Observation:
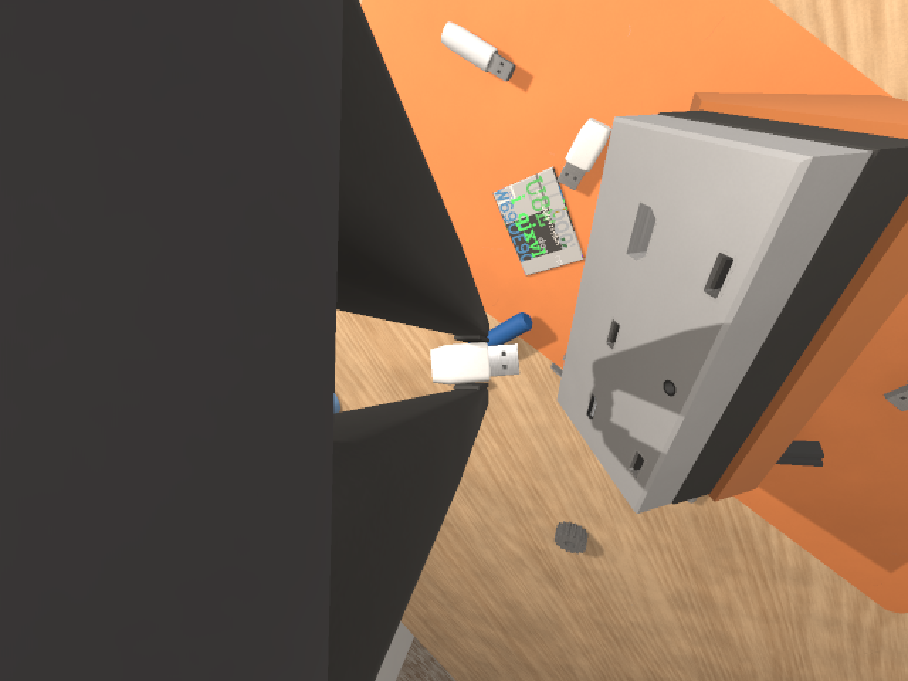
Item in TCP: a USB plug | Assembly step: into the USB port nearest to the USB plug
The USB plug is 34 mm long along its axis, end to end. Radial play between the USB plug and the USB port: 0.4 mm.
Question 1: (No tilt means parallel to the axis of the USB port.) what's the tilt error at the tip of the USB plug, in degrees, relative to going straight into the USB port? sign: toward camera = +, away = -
+7°
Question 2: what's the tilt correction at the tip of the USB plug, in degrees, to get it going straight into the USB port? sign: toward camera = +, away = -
-7°
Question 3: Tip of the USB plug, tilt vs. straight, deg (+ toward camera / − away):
7°
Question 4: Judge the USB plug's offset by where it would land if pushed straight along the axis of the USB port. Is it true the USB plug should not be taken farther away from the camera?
No
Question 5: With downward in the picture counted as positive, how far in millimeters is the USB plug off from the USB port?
+2 mm
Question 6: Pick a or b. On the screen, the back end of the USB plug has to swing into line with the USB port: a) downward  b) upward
a
